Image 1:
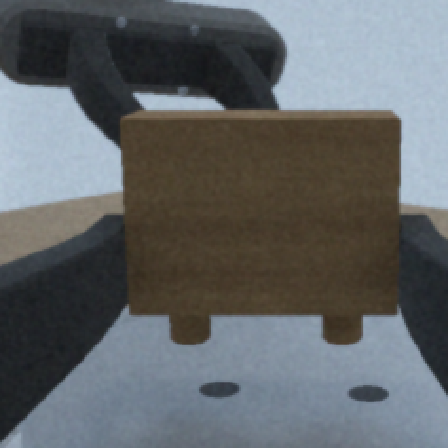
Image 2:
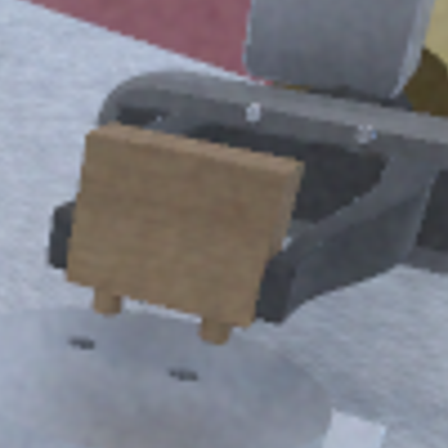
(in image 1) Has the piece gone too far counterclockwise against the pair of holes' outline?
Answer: Yes
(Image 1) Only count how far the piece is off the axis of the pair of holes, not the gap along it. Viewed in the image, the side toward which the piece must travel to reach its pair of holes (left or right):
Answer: Right
